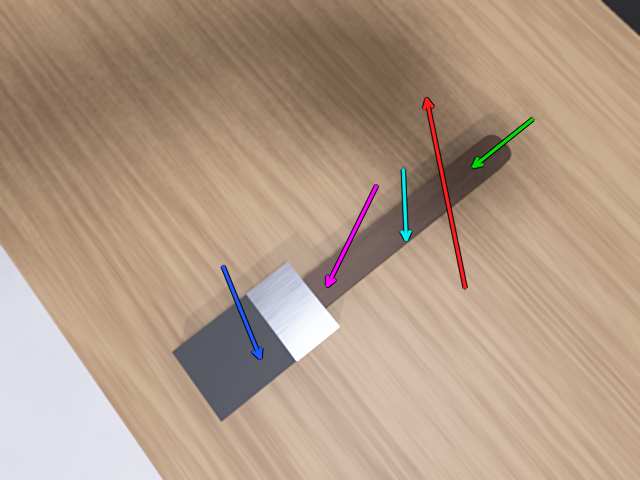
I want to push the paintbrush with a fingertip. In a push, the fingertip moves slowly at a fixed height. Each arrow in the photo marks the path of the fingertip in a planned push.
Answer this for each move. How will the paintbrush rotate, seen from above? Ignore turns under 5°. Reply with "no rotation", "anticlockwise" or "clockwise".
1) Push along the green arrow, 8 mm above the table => no rotation
